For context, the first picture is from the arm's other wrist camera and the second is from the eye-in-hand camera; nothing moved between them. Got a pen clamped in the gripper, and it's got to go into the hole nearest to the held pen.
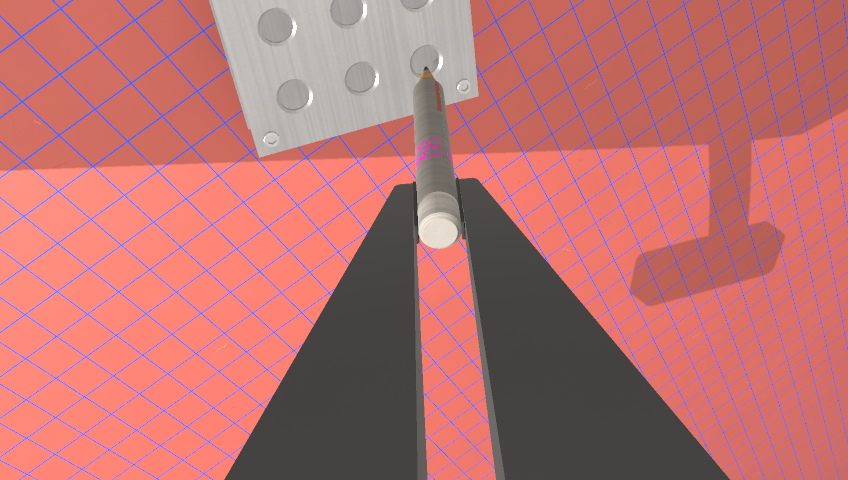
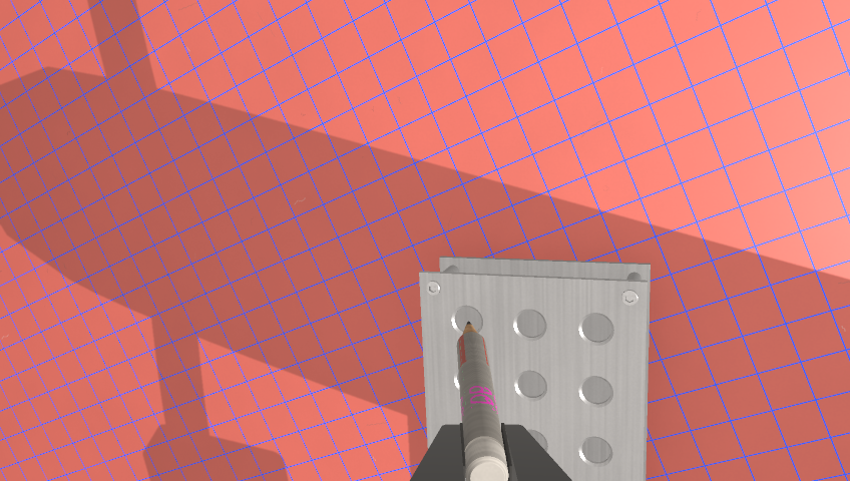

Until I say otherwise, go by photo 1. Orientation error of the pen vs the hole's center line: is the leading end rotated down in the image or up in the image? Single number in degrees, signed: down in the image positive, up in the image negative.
-1

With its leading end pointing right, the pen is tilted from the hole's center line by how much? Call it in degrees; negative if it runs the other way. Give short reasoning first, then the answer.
Leading end at [426, 67]
50 mm back along its center line: [431, 132]
If it were straight, that would be at [486, 125]
The difference has a component of 52.4 px left
At about 3.34 px/mm, that's 52.4 / 3.34 = 15.7 mm
Its rear end leans asin(15.7 / 50) = 18° that way, so its leading end points right
Final answer: +18

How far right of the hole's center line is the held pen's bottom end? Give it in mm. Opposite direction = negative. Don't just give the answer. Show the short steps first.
Leading end at [426, 67], hole at [426, 62]
Gap along the axis ≈ 3.2 mm
Pushed straight in, it lands at [422, 64]
Its miss has a component of 3.8 px left
Scale that way ≈ 2.79 px/mm
Offset = 3.8 / 2.79 = 1.4 mm
Final answer: -1.4

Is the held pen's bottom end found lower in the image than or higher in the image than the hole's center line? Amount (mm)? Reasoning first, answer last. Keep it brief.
Leading end at [426, 67], hole at [426, 62]
Gap along the axis ≈ 3.2 mm
Pushed straight in, it lands at [422, 64]
Its miss has a component of 2.2 px down in the image
Scale that way ≈ 2.86 px/mm
Offset = 2.2 / 2.86 = 0.8 mm
Final answer: lower, 0.8 mm
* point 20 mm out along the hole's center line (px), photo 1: [448, 82]
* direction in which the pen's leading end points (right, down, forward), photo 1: [-0.04, -0.57, 0.82]
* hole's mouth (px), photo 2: [467, 321]
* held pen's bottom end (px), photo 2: [468, 322]
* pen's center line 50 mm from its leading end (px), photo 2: [475, 381]
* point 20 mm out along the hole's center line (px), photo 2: [450, 339]
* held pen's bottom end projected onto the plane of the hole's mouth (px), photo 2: [471, 319]

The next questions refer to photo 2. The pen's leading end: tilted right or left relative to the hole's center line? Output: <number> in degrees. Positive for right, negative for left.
-18

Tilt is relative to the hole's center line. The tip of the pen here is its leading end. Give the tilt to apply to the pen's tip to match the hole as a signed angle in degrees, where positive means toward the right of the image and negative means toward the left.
+18°
